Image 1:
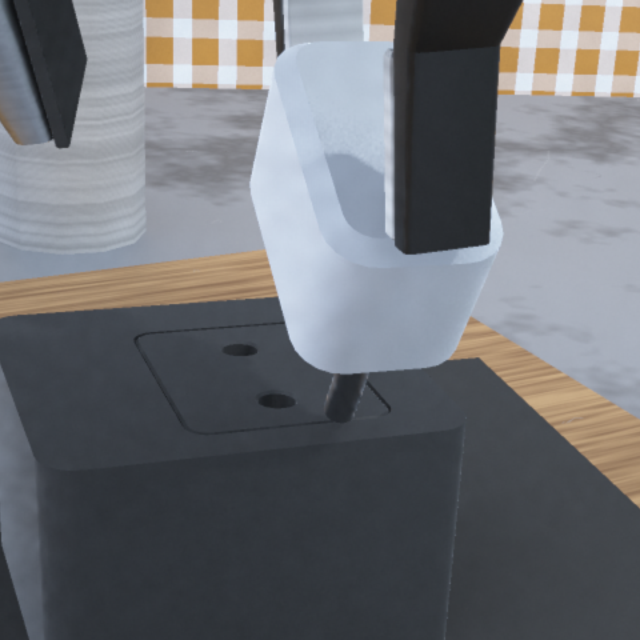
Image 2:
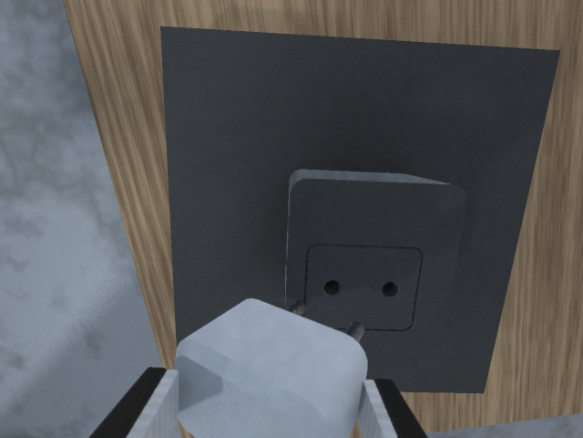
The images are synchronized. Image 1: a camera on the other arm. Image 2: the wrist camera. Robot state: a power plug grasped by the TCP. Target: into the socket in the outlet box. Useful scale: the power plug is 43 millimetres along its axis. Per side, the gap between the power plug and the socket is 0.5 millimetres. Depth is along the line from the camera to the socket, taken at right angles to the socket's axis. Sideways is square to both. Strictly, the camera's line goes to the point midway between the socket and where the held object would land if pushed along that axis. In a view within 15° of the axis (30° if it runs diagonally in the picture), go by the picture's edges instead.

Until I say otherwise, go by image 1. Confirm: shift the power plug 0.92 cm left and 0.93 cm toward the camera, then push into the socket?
Not yet. That move goes the wrong way. Tilt the power plug's rear end 8 deg left and 30 deg away from the camera, pivoting on its leading end. Move the power plug 0.92 cm left and 0.93 cm away from the camera. Then guide it straight in.
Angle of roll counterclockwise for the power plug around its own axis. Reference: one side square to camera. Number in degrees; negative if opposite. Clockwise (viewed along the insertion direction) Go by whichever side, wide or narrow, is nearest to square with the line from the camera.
+27
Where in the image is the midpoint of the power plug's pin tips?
(322, 355)
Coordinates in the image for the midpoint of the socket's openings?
(257, 372)
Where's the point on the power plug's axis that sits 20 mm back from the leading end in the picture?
(351, 262)
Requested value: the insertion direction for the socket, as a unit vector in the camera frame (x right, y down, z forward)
[-0.07, 0.89, 0.45]
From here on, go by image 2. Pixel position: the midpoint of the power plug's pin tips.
(327, 316)
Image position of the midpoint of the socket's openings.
(361, 289)
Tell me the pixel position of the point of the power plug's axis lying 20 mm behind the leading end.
(294, 353)
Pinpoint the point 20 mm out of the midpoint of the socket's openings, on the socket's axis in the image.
(380, 326)
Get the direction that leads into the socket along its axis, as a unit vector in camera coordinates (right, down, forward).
[-0.03, -0.22, 0.97]
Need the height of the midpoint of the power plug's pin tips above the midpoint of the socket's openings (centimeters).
0.70
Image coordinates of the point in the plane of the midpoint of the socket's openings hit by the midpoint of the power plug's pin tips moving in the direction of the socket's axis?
(324, 304)
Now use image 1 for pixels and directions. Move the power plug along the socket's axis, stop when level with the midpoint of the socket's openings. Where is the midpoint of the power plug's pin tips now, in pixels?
(320, 401)
